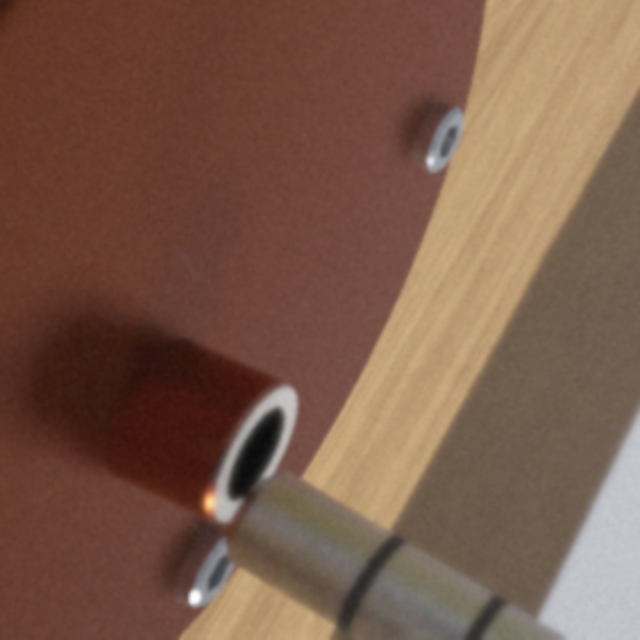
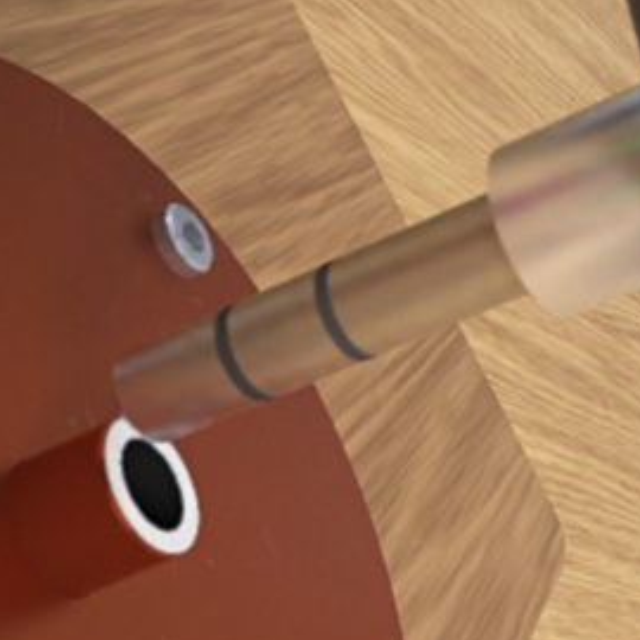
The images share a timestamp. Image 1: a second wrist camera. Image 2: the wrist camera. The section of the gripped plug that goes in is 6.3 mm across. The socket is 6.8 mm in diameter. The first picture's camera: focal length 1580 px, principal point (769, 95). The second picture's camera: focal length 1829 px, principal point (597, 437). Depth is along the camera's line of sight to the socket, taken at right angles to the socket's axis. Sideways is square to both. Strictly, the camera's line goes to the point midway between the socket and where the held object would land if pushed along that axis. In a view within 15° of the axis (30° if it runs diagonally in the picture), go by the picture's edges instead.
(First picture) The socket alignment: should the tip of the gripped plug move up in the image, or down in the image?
up
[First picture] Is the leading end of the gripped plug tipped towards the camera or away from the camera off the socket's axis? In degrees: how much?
3° towards
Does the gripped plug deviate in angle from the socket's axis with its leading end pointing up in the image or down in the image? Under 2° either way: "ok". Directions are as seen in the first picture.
up
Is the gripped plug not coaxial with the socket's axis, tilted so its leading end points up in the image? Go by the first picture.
yes
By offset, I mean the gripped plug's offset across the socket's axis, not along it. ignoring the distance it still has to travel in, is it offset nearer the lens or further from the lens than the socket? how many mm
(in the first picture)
nearer the lens, 5 mm
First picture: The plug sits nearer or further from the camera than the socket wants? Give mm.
Nearer, 5 mm.
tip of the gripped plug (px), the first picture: (248, 509)
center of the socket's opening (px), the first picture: (256, 453)
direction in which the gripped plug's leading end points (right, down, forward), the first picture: [-0.87, -0.47, 0.13]
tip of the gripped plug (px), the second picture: (136, 401)
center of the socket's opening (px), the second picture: (152, 484)
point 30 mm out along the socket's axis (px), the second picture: (551, 306)
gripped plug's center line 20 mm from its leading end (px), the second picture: (393, 291)
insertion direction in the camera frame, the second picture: [-0.88, 0.37, 0.28]
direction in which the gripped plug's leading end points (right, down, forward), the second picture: [-0.87, 0.32, 0.39]
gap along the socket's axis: 3 mm
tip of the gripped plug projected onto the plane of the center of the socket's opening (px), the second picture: (98, 418)
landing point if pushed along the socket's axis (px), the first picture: (207, 490)
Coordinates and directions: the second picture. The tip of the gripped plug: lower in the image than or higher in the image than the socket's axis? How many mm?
5 mm higher
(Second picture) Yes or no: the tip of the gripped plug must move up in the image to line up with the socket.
no
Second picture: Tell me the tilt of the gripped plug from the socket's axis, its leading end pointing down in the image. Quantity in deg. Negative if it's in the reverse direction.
-2
